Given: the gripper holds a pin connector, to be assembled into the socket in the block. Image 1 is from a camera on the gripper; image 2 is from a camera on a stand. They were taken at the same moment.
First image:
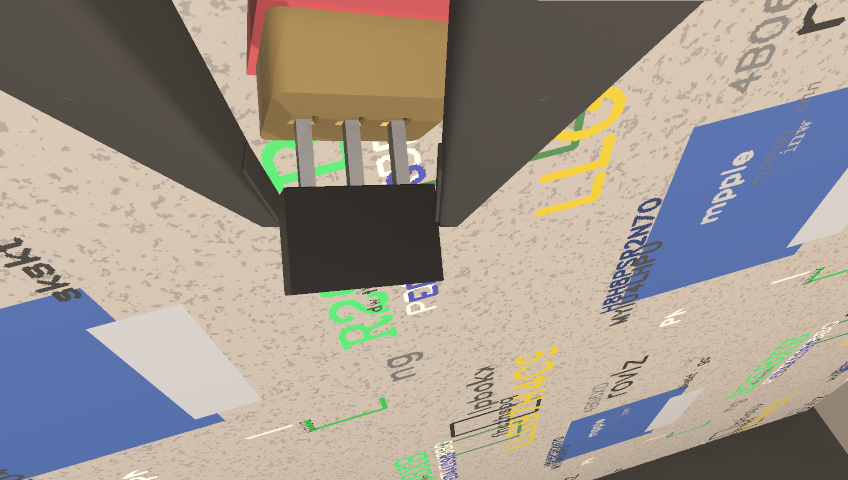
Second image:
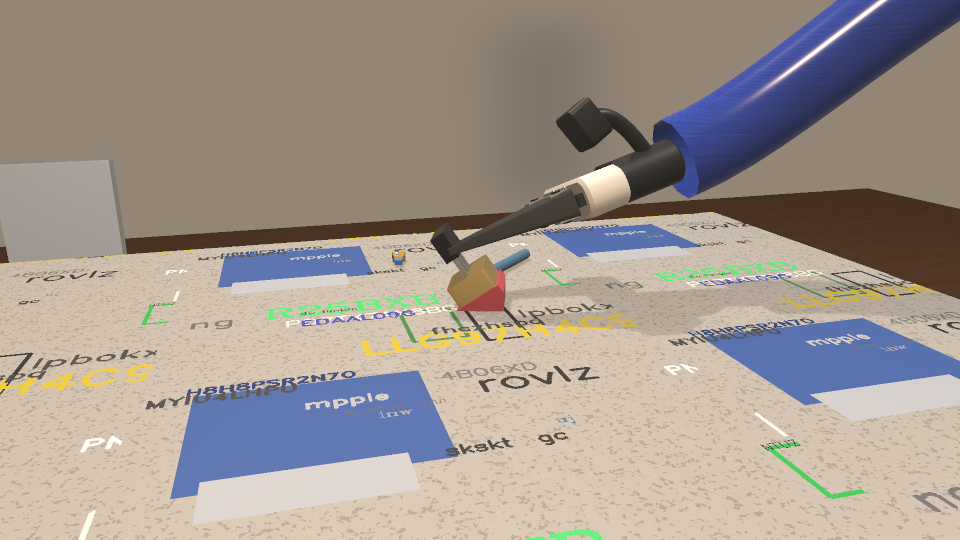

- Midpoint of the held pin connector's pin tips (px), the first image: (350, 122)
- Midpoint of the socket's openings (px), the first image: (351, 121)
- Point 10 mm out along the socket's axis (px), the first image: (354, 160)
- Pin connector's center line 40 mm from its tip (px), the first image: (363, 280)
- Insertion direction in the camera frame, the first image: [-0.09, -0.99, 0.08]
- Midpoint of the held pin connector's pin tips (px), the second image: (466, 270)
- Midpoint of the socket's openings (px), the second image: (467, 271)
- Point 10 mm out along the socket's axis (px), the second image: (460, 261)
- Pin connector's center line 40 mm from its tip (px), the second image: (440, 233)
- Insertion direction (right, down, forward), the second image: [0.57, 0.80, 0.20]
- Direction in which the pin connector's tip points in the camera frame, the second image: [0.57, 0.80, 0.21]
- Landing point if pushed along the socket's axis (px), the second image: (467, 271)
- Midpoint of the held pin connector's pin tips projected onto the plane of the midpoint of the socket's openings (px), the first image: (350, 121)
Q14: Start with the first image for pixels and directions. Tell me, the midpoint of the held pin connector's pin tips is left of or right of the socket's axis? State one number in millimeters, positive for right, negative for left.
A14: -0.2
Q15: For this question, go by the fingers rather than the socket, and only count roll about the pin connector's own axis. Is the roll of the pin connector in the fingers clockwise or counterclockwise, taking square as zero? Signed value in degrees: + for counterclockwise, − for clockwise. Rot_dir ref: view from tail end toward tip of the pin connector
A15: -21
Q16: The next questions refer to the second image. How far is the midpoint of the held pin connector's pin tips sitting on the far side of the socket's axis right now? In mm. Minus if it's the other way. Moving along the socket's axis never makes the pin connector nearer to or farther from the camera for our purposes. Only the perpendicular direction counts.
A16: 0.3
